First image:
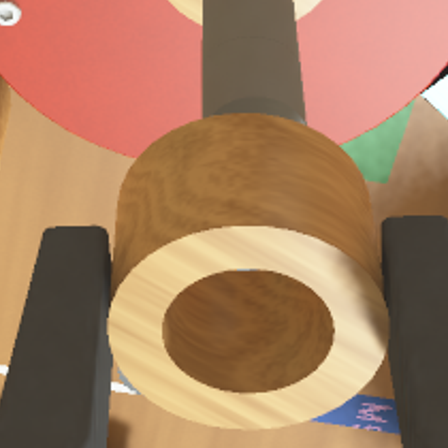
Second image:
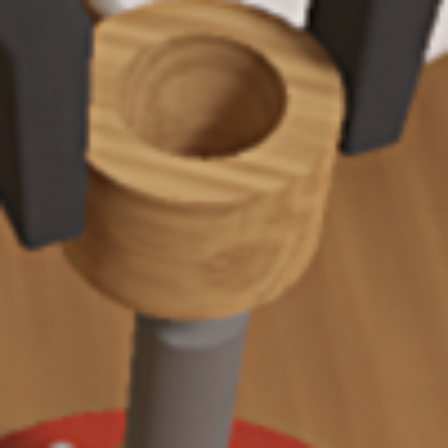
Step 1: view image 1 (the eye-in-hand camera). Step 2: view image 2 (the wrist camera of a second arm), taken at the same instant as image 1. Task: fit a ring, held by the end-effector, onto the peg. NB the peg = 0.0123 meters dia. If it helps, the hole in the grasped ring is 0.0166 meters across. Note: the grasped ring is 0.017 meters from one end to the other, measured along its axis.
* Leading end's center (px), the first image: (243, 212)
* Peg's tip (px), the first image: (254, 139)
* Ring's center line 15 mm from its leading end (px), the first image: (247, 315)
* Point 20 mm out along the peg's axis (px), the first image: (261, 259)
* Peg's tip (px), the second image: (193, 303)
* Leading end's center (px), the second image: (186, 219)
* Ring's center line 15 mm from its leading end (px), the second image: (198, 113)
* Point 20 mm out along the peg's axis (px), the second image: (209, 173)
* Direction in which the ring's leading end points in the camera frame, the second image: [0.04, 0.50, 0.86]
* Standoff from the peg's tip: 13.3 mm
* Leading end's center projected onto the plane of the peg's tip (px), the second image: (176, 303)
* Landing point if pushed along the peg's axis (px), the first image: (240, 136)
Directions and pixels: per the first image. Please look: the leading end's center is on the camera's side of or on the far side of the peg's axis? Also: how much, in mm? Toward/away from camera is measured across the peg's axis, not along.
Camera's side, 0.6 mm
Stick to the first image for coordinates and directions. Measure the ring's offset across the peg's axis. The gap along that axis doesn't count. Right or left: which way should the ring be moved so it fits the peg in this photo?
right
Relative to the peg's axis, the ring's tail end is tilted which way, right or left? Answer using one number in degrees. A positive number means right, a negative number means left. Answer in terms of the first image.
0
